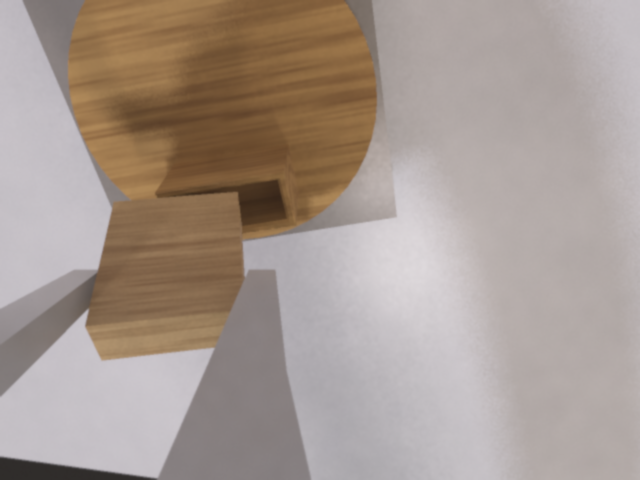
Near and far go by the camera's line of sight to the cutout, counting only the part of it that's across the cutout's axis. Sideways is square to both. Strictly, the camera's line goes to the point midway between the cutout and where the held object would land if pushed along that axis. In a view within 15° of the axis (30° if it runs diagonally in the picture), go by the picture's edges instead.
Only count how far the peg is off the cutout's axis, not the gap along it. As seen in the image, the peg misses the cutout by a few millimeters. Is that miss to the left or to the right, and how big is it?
To the left, 12.3 mm
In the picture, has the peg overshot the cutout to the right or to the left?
It has overshot to the left.
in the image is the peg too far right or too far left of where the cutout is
too far left
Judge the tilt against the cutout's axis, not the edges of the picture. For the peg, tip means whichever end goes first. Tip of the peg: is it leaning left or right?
Left.
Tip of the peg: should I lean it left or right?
Right.
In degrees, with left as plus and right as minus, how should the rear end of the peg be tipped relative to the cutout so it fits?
+14°
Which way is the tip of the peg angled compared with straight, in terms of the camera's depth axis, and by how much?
Toward the camera, 8°
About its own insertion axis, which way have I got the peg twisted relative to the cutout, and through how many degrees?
Clockwise, through 10 degrees.
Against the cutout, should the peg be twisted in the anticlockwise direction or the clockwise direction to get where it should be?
anticlockwise
